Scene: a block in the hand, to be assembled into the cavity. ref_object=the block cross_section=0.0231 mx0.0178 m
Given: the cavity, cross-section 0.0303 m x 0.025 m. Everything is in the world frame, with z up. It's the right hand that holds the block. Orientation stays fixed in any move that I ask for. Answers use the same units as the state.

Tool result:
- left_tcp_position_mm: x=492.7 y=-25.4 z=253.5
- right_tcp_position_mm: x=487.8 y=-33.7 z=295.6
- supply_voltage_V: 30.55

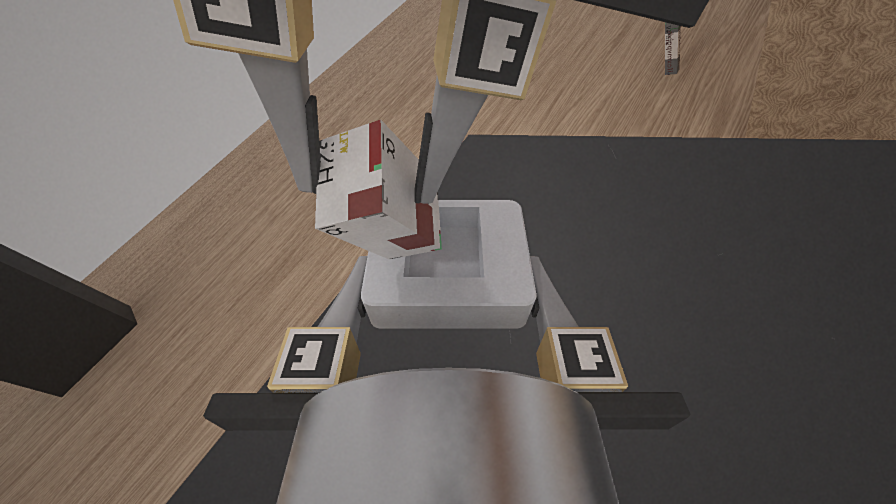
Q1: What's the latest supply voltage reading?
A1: 30.55 V
